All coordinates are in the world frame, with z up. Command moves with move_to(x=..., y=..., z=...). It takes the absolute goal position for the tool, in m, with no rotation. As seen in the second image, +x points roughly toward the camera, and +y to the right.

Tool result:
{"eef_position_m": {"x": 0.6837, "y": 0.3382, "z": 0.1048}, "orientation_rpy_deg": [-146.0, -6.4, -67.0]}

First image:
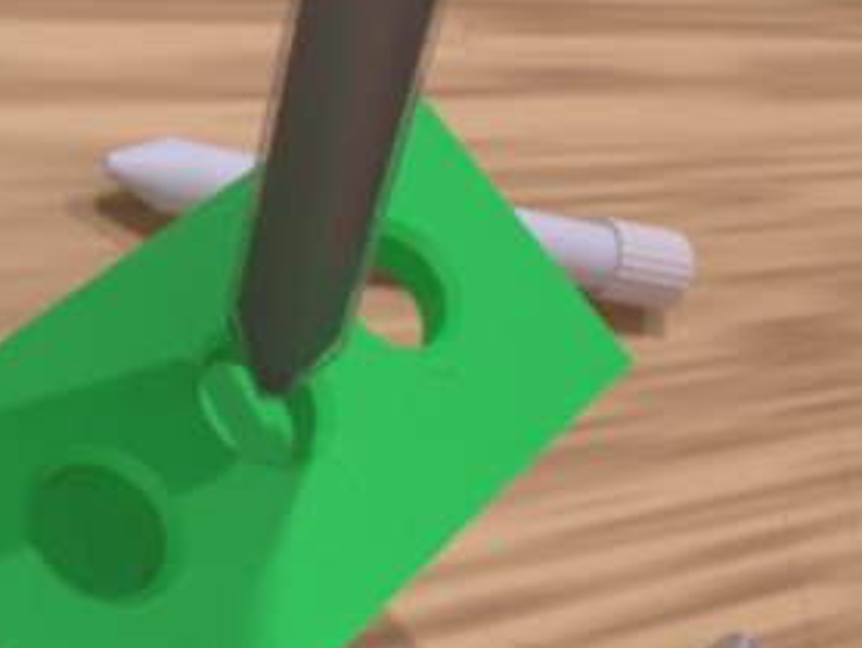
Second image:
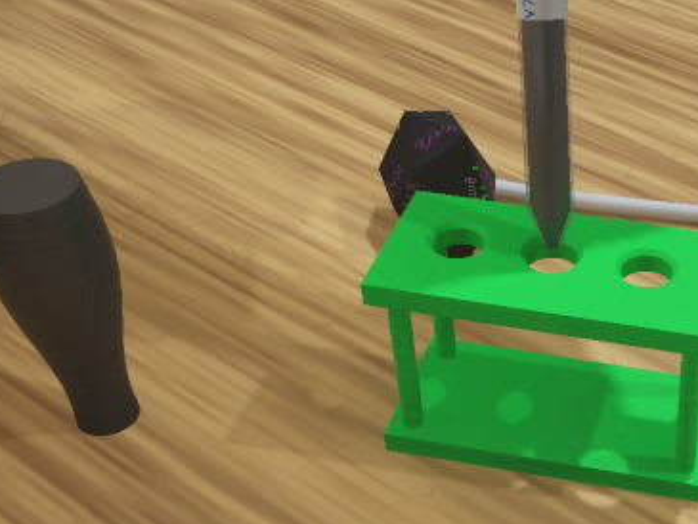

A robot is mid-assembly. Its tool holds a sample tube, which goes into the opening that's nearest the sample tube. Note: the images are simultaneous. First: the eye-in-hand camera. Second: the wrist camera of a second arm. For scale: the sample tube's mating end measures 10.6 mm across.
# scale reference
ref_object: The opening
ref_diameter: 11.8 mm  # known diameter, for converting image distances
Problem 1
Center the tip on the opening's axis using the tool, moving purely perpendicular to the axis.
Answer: move_to(x=0.6836, y=0.3380, z=0.1048)
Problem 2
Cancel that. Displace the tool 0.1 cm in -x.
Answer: move_to(x=0.6827, y=0.3382, z=0.1048)
